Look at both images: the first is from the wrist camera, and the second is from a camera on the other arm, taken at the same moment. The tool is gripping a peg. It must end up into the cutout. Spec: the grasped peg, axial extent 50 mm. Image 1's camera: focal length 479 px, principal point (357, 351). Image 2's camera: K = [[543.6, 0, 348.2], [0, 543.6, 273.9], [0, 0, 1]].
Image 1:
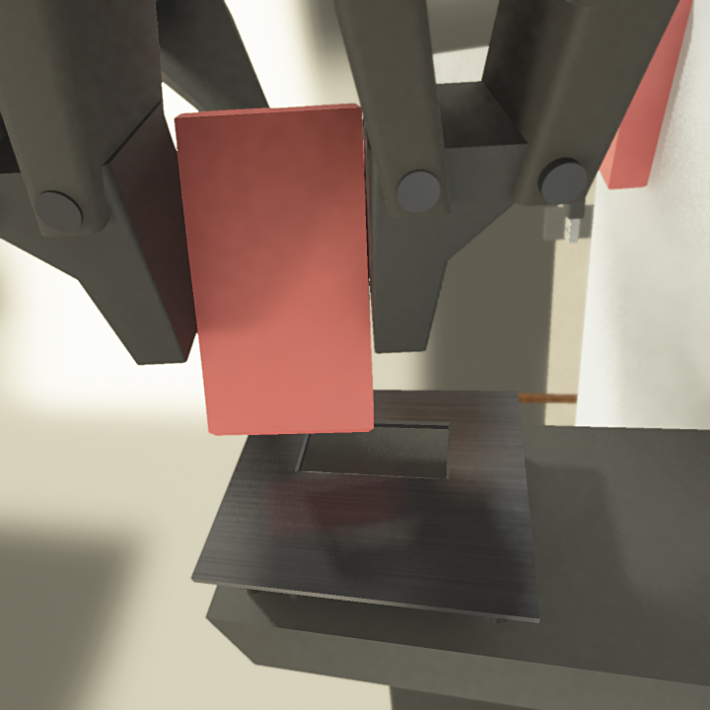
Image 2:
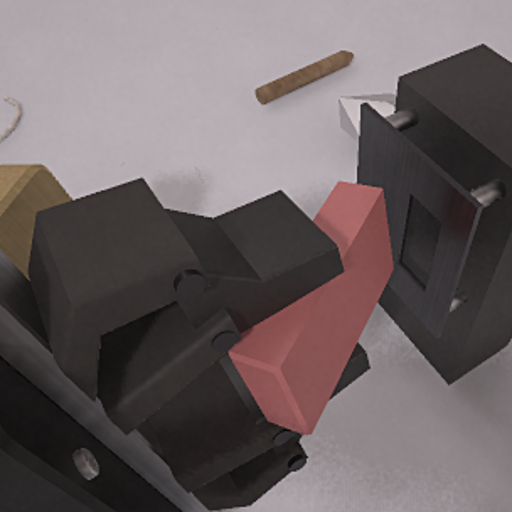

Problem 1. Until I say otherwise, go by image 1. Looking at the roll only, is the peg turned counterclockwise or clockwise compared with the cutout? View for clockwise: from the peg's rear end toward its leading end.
counterclockwise
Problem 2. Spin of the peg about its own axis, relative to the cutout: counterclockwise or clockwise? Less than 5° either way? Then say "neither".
counterclockwise
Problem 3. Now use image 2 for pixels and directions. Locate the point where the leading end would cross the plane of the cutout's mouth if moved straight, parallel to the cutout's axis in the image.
(410, 204)
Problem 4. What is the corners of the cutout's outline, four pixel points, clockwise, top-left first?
(409, 193), (440, 223), (424, 291), (397, 263)
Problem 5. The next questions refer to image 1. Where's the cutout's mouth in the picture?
(373, 446)
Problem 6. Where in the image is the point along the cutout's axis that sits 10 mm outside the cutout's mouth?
(366, 414)
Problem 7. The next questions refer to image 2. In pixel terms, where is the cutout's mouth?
(417, 245)
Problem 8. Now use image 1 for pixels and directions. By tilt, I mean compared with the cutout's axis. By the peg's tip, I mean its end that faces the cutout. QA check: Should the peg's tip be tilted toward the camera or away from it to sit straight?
The tip should be tilted 28.6° away from the camera.
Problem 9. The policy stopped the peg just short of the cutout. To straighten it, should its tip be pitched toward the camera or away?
Its tip should be pitched away from the camera.
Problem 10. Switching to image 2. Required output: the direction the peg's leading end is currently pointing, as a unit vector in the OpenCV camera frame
[0.41, -0.73, 0.55]
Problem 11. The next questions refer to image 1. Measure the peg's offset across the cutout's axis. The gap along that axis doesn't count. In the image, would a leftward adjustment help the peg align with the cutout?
No
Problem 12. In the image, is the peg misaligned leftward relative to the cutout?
Yes
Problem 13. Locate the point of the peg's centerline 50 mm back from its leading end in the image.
(274, 119)
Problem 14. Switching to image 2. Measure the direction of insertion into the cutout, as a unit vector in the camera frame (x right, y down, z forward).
[0.82, -0.44, 0.36]
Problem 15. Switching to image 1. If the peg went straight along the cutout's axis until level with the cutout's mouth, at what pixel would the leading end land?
(312, 465)
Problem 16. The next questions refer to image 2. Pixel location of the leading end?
(369, 224)
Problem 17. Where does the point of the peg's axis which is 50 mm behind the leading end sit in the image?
(271, 398)
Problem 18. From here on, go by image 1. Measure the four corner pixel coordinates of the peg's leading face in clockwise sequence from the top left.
(232, 417), (368, 413), (368, 431), (216, 435)
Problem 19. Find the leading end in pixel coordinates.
(296, 423)
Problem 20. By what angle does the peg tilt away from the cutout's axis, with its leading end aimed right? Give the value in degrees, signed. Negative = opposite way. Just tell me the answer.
-13.5
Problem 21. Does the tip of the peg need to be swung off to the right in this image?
Yes.
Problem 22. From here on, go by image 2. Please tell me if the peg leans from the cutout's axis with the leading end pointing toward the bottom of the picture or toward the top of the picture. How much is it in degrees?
up, 26.5°
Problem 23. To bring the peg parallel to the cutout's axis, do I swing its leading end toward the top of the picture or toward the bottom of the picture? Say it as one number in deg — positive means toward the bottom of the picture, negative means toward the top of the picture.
+26.5
